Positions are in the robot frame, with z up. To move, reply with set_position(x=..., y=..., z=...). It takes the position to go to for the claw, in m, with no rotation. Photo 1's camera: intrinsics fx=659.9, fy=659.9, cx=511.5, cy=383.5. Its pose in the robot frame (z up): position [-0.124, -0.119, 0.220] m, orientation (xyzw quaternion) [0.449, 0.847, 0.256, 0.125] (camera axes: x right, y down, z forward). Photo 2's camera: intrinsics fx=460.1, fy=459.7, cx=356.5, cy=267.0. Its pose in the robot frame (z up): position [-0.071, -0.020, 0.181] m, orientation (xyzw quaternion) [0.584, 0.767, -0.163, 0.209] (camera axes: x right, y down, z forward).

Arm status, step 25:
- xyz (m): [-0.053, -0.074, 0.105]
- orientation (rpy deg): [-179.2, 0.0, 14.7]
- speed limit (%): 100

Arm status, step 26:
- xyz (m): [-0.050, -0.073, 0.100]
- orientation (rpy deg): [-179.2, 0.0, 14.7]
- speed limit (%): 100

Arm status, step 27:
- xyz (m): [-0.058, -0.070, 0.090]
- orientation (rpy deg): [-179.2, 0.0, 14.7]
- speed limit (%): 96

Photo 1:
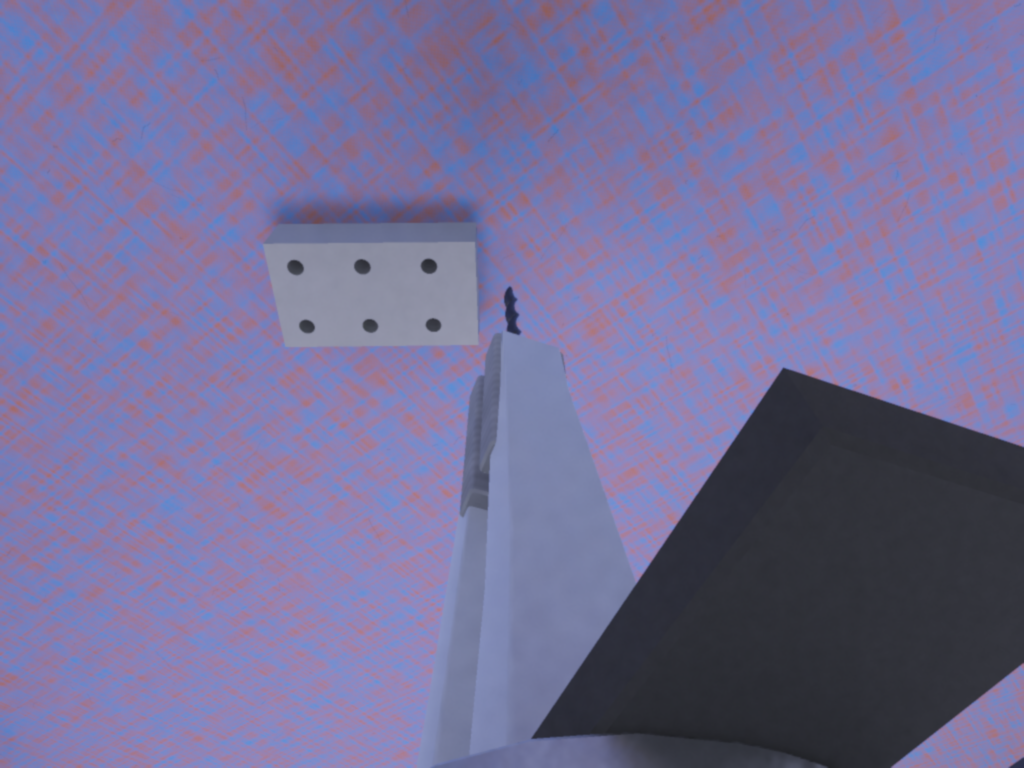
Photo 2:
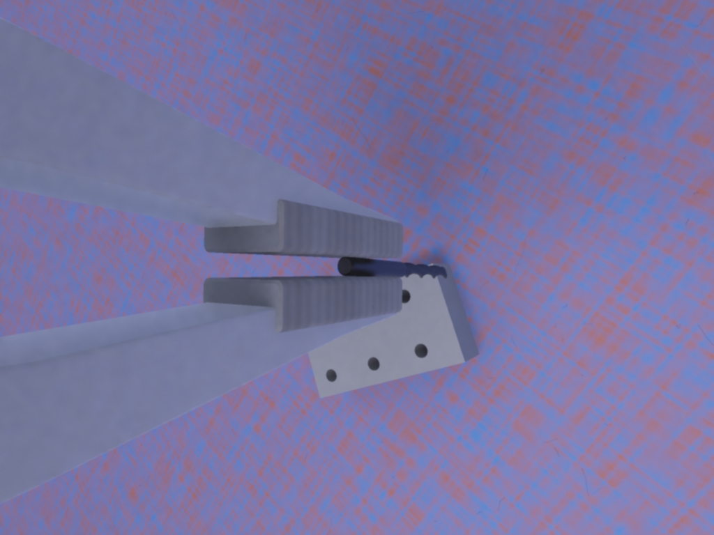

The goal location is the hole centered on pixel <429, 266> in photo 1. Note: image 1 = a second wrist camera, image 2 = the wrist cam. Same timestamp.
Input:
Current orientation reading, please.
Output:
[-179.2, 0.0, 14.7]
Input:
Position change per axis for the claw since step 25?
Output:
[-0.005, 0.004, -0.015]
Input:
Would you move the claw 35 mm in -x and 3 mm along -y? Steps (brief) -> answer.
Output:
Now at [-0.058, -0.070, 0.090]
Move by [-0.035, -0.003, 0.000]
x: -0.058 - 0.035 = -0.093
y: -0.070 - 0.003 = -0.073
z: 0.090 + 0.000 = 0.090
=> set_position(x=-0.093, y=-0.073, z=0.090)
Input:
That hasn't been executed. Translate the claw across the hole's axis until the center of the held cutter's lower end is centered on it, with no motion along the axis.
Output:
set_position(x=-0.043, y=-0.091, z=0.090)
